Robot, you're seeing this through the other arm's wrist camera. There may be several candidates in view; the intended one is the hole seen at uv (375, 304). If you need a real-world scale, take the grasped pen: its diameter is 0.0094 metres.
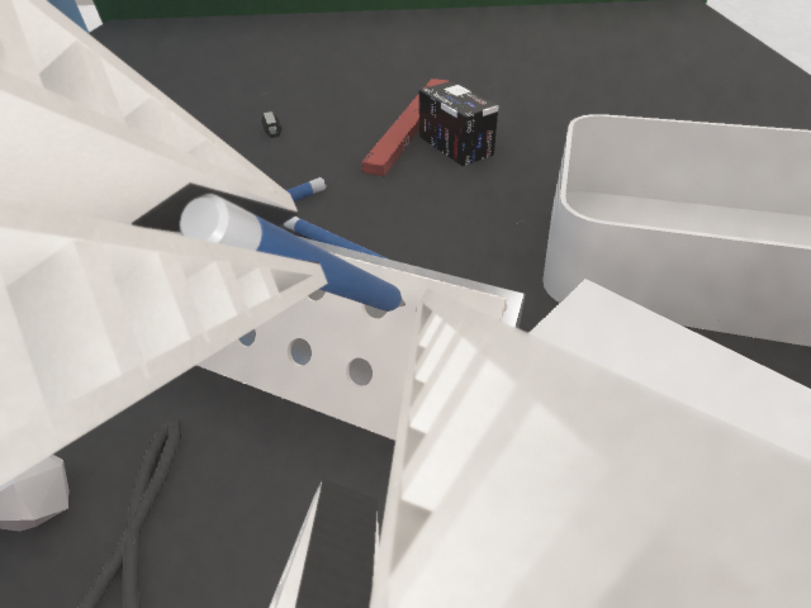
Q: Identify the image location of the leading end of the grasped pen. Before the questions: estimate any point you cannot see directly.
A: (404, 304)

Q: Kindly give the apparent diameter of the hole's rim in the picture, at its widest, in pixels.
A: 30 px

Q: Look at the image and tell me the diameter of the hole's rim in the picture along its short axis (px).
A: 27 px

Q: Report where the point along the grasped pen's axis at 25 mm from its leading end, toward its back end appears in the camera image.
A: (382, 295)

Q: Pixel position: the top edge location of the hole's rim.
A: (374, 289)

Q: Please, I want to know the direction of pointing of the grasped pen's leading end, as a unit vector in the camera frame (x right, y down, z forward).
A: [0.29, 0.12, 0.95]

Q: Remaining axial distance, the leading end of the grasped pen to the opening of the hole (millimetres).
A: 1 mm

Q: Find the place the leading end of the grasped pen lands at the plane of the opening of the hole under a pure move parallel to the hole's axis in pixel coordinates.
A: (405, 304)

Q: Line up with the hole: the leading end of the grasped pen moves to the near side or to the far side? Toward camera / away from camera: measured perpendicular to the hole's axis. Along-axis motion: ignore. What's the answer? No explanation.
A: Far side

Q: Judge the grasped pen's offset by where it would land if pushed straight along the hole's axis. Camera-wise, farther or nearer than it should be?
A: Nearer

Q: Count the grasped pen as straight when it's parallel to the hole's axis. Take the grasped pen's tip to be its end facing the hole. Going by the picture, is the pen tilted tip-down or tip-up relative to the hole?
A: tip-down

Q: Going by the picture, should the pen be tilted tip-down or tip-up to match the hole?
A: tip-up

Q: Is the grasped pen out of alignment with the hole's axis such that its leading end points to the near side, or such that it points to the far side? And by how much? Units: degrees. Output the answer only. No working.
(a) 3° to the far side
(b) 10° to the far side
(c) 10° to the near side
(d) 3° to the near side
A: a

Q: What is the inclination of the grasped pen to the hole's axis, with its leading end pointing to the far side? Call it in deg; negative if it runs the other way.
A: 3

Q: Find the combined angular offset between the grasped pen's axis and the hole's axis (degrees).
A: 9°
